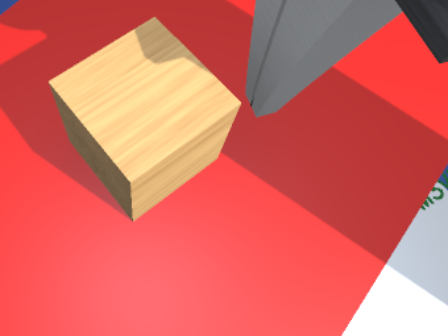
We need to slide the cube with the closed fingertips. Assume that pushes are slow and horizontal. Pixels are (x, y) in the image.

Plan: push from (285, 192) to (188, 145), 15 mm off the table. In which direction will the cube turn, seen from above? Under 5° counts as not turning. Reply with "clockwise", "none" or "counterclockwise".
counterclockwise
